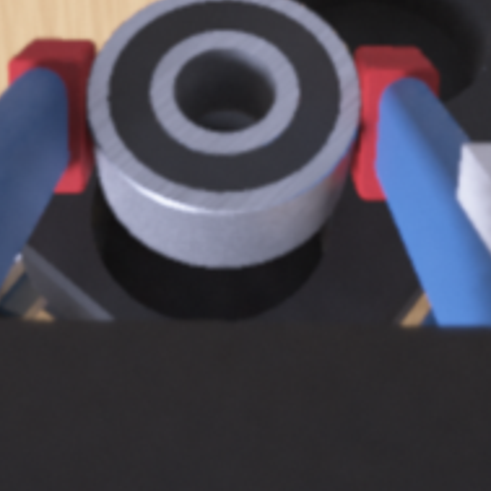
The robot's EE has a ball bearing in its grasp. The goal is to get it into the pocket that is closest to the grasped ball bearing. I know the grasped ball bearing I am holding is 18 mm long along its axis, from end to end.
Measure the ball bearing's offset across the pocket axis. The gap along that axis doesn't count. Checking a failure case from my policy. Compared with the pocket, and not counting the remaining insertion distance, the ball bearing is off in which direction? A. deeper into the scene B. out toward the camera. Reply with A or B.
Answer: A
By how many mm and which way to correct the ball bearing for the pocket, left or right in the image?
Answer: 1.9 mm left
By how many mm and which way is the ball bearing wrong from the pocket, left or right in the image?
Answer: 1.9 mm right
